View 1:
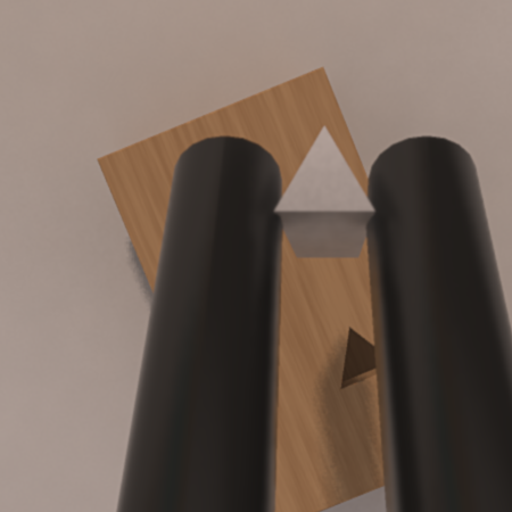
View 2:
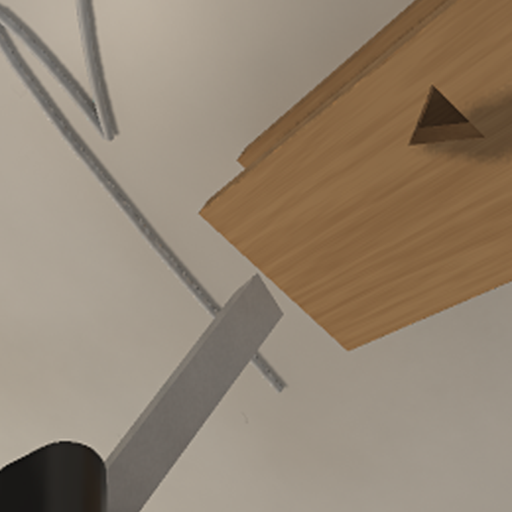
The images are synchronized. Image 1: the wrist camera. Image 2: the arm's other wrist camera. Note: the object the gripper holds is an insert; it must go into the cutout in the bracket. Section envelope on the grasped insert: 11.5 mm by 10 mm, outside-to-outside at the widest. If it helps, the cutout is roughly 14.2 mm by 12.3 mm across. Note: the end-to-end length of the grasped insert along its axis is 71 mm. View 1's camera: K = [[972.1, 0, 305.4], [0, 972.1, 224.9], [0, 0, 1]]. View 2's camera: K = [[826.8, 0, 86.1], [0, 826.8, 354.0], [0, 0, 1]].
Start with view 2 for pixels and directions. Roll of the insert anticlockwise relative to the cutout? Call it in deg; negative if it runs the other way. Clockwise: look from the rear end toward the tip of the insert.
-22
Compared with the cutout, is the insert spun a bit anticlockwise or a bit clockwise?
clockwise
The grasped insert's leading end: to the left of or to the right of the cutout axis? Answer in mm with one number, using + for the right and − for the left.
-14.1
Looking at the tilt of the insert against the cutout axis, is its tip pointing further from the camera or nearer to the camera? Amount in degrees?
Nearer, 9 degrees
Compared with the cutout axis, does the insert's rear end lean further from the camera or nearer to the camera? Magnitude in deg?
Further, 9 degrees
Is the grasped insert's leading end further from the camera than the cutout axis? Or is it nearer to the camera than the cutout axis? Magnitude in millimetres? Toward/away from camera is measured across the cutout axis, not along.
Further, 28.0 mm
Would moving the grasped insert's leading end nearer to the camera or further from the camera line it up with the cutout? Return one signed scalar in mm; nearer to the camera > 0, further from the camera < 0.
28.0
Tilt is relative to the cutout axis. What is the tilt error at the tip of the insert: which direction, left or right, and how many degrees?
Right, 5°
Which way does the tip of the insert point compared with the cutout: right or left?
Right
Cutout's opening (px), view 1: (363, 360)
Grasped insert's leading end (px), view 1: (327, 240)
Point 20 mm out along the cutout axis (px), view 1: (370, 380)
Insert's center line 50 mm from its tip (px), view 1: (325, 206)
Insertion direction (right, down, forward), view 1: [-0.01, -0.06, 1.00]
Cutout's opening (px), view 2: (441, 123)
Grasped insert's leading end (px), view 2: (258, 293)
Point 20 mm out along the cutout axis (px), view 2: (407, 186)
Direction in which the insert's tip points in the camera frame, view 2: [0.60, -0.73, 0.34]
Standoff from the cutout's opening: 34.4 mm
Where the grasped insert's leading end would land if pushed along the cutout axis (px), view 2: (322, 190)
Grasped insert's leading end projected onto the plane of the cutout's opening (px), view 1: (322, 228)
